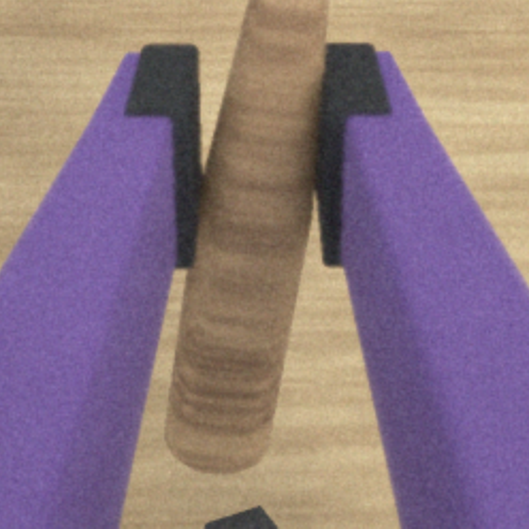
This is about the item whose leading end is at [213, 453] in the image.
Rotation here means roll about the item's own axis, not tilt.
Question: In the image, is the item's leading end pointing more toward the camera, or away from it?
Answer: away
